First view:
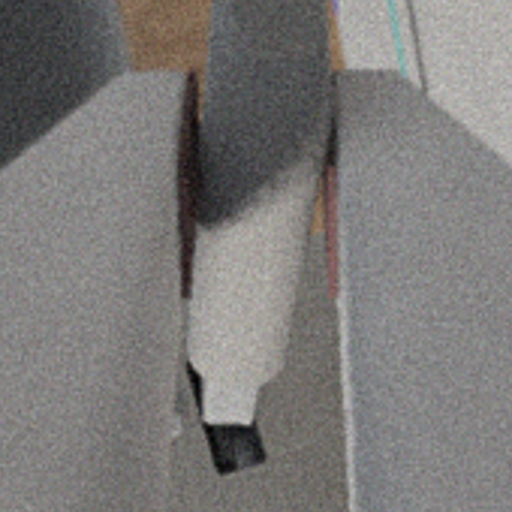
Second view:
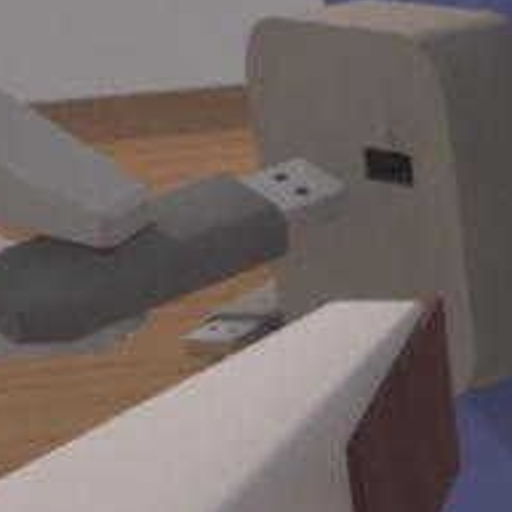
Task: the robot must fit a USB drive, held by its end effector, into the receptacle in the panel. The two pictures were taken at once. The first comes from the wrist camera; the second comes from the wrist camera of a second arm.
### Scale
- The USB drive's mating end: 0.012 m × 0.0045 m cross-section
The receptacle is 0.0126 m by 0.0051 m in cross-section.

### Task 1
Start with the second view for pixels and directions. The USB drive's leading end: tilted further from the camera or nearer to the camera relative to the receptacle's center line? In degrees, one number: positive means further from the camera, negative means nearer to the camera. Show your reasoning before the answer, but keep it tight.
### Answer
Leading end at [326, 185]
30 mm back along its center line: [138, 256]
If it were straight, that would be at [133, 234]
The difference has a component of 2.4 px further from the camera
At about 3.32 px/mm, that's 2.4 / 3.32 = 0.7 mm
Its tail end leans asin(0.7 / 30) = 1° that way, so its leading end points nearer to the camera
Answer: -1

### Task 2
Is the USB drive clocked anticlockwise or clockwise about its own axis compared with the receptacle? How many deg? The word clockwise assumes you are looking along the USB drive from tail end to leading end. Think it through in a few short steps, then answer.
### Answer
Across its leading end, its midline runs from [325, 171] to [327, 198]
Matched to the receptacle, that would run from [322, 170] to [329, 199]
So it's rolled about 17° clockwise
Answer: clockwise, 17°

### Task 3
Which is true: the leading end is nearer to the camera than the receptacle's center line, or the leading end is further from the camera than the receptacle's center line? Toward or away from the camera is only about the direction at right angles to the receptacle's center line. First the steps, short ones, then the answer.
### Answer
The second view: leading end at [326, 185], receptacle at [388, 167]
The first view: leading end at [228, 364], receptacle at [225, 410]
Let g be the gap along the axis, d the offset away from the second view's camera, and s the offset downward in the second view
s ≈ 0.3 mm
In the second view it looks 9.2 mm out along the axis: 0.85 g + 0.52 d = 9.2
In the first view it looks 4.0 mm out along the axis: 0.44 g - 0.81 d + 0.39 s = 4.0
Solving: g = 10.3 mm, d = 0.8 mm
Answer: further

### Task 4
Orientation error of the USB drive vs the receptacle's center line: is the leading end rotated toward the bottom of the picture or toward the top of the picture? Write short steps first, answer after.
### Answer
Leading end at [326, 185]
30 mm back along its center line: [138, 256]
If it were straight, that would be at [133, 234]
The difference has a component of 23.0 px toward the bottom of the picture
At about 7.38 px/mm, that's 23.0 / 7.38 = 3.1 mm
Its tail end leans asin(3.1 / 30) = 6° that way, so its leading end points toward the top of the picture
Answer: up
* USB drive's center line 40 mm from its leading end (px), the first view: [265, 88]
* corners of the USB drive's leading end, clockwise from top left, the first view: [205, 307], [252, 309], [252, 425], [202, 423]
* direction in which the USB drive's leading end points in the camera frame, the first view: [-0.07, 0.69, 0.72]
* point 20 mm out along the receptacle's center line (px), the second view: [268, 197]
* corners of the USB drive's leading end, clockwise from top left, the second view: [301, 156], [350, 187], [351, 214], [302, 182]
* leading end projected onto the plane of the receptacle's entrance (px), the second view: [386, 169]
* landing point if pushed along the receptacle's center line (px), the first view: [231, 415]

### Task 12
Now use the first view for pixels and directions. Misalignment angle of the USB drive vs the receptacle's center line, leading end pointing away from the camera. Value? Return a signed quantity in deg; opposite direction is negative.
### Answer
-1

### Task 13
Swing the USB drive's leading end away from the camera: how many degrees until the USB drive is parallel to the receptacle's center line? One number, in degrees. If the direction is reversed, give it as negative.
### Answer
1
